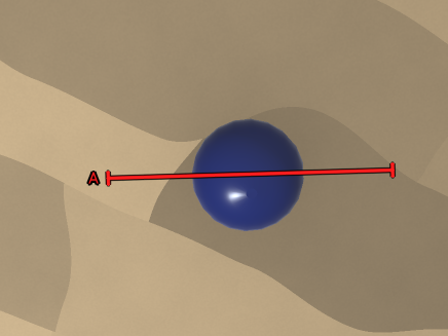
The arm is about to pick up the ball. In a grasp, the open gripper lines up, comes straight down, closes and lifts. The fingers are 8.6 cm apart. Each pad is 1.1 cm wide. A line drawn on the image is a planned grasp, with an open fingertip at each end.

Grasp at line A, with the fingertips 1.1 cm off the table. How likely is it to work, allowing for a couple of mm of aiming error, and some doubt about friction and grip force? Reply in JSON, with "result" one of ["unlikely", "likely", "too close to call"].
{"result": "likely"}
